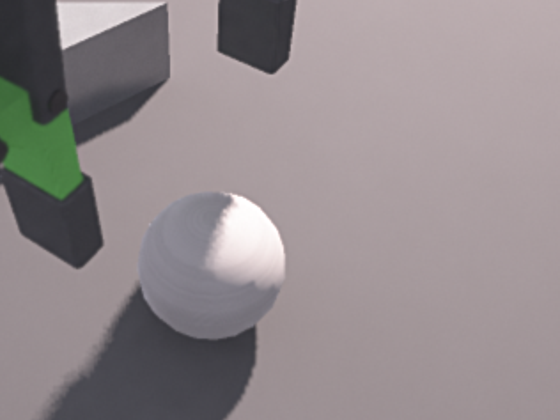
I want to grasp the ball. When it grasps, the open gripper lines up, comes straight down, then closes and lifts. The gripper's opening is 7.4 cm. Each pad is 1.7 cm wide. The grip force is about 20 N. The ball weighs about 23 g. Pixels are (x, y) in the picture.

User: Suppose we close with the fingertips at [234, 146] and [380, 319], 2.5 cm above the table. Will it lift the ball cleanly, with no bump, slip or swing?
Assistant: No.
